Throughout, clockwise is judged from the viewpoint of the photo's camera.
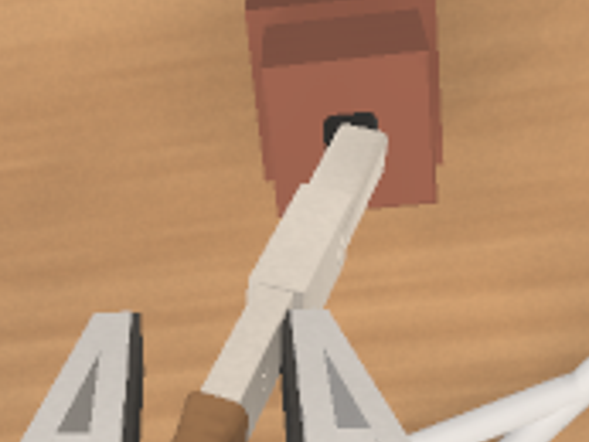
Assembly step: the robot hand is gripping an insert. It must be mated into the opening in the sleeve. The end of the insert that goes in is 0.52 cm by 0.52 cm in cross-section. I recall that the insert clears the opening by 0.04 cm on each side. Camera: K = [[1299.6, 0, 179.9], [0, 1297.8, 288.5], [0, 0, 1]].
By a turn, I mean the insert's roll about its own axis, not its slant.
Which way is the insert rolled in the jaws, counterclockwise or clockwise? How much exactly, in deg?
3° clockwise
